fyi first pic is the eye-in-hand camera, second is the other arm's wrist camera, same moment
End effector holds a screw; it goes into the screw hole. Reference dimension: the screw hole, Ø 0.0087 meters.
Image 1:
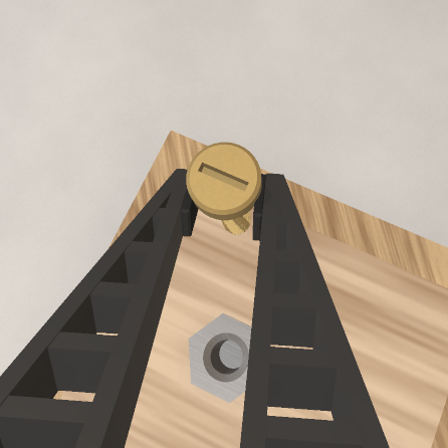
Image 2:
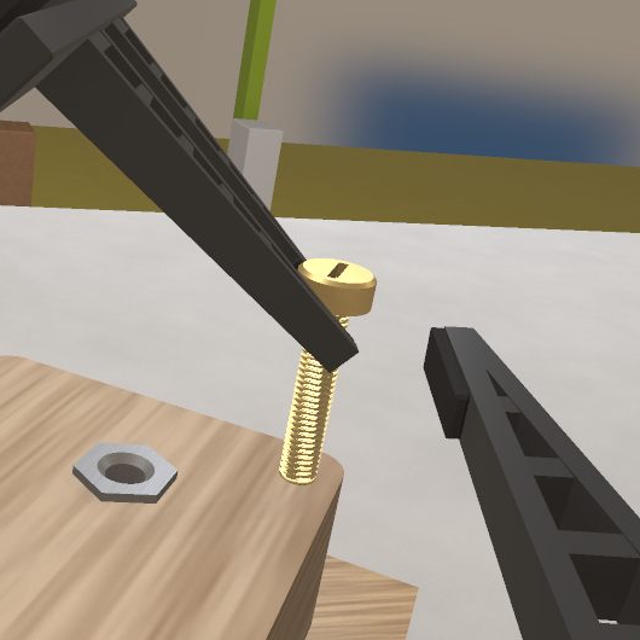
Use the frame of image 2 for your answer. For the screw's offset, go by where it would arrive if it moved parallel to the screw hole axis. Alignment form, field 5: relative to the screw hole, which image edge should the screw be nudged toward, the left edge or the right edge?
Left edge

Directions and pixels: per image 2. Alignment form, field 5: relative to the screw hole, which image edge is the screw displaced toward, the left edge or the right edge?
Right edge

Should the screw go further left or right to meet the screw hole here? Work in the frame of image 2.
left
